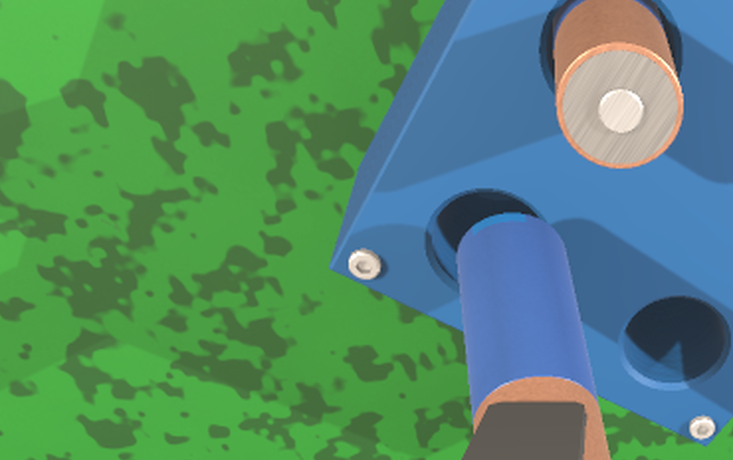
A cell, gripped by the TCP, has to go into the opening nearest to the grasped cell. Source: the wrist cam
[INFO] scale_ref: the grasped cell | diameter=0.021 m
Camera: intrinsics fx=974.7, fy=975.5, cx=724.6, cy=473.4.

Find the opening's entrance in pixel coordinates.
(490, 247)
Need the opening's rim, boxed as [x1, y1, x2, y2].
[431, 194, 548, 297]
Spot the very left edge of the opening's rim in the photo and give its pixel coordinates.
(430, 241)
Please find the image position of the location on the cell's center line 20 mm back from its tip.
(522, 324)
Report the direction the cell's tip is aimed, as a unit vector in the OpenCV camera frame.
[-0.23, -0.75, 0.62]
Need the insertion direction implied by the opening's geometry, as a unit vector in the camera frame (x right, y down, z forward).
[-0.14, -0.67, 0.73]
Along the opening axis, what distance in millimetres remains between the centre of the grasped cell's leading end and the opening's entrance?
12 mm
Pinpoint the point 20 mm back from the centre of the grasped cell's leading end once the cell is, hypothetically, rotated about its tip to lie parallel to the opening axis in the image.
(510, 313)
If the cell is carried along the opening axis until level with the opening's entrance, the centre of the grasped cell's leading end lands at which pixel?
(513, 228)
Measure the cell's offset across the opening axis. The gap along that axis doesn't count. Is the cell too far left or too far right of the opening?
right
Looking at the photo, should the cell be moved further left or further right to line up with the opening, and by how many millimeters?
Further left, 4 mm
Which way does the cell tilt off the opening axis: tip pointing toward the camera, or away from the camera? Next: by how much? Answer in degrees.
6 degrees toward
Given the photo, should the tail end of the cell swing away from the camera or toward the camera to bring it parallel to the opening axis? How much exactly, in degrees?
6 degrees toward
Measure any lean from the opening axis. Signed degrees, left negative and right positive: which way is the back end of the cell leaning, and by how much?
+7°
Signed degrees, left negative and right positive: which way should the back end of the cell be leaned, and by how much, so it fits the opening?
-7°
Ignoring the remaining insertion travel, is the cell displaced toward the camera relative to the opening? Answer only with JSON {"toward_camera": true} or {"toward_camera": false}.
{"toward_camera": true}
